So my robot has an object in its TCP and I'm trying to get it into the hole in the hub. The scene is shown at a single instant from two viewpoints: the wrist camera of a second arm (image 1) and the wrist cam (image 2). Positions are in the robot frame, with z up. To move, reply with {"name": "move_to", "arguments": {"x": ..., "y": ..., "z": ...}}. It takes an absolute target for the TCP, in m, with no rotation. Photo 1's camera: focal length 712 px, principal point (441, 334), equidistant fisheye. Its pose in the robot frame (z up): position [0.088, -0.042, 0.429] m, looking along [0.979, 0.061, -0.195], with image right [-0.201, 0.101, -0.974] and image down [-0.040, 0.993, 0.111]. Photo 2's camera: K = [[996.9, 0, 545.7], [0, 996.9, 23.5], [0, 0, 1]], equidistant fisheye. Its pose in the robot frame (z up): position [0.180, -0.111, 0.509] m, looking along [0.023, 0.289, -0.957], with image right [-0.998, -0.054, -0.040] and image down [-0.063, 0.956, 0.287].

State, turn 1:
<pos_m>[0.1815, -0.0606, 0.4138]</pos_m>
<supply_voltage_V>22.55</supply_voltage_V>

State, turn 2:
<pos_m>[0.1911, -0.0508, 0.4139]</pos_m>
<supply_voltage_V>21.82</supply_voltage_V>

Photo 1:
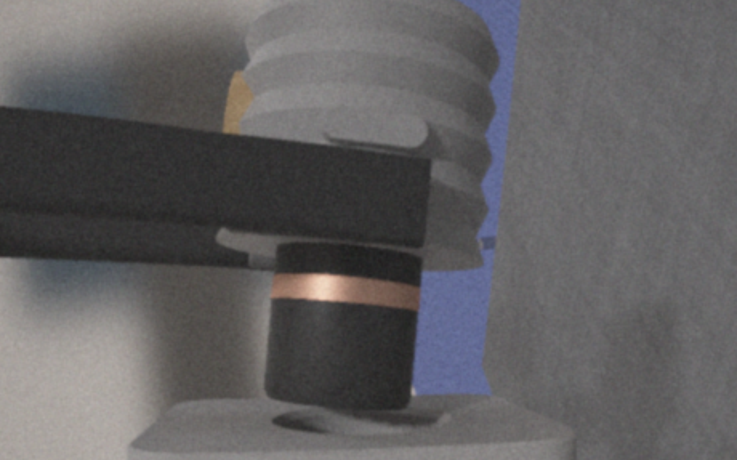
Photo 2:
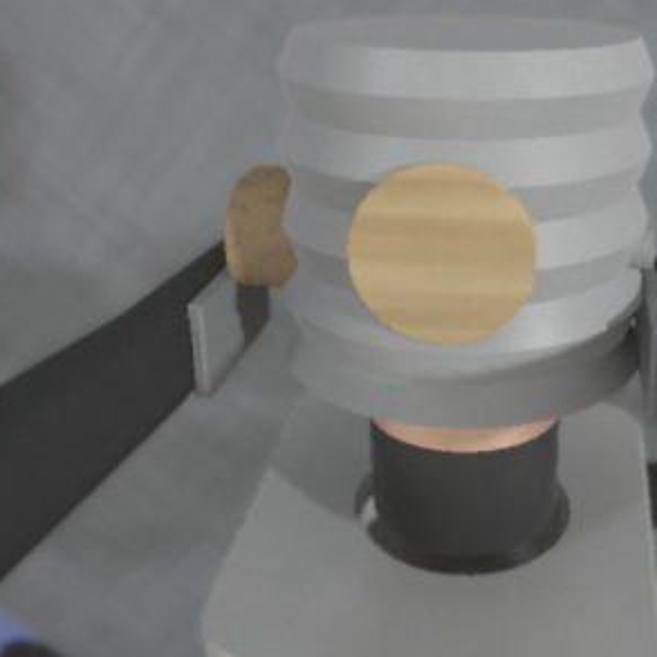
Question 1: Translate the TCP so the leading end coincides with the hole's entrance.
{"name": "move_to", "arguments": {"x": 0.1918, "y": -0.0479, "z": 0.4106}}
